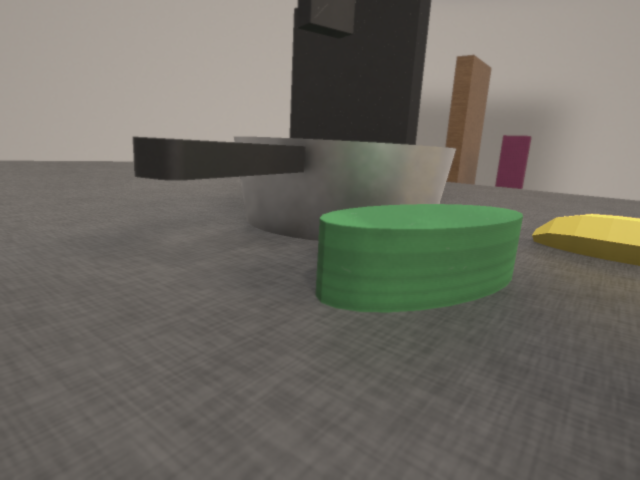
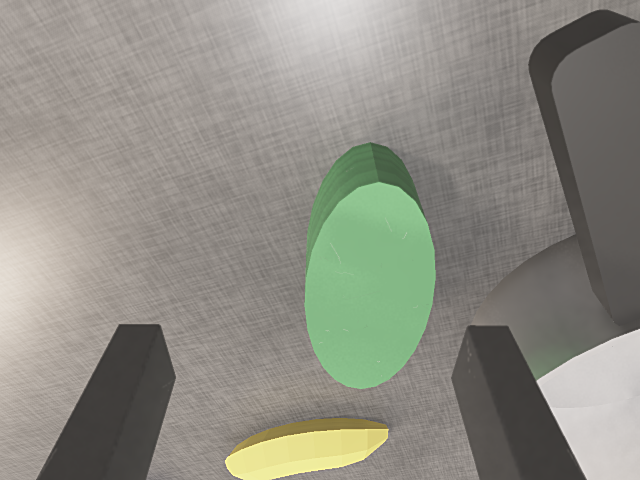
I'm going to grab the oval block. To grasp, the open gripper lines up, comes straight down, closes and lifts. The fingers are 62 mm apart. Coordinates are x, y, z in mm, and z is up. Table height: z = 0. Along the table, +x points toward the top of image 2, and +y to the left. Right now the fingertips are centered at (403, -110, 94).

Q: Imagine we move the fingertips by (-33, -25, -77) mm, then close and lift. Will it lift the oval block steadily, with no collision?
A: Yes.

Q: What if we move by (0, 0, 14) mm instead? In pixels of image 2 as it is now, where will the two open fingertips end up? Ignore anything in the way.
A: (149, 411) and (476, 412)

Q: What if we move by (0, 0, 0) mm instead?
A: (169, 352) and (459, 353)

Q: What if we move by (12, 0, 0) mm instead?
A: (156, 312) and (469, 314)

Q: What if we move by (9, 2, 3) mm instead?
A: (146, 337) and (461, 338)

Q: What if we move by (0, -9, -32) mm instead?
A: (233, 258) and (462, 260)

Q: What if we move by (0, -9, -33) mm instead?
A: (233, 254) and (460, 256)
